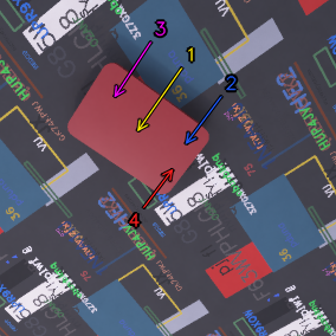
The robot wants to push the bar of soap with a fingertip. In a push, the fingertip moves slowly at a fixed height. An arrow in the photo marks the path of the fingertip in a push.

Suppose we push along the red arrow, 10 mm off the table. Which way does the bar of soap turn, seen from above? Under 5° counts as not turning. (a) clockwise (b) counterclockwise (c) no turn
b
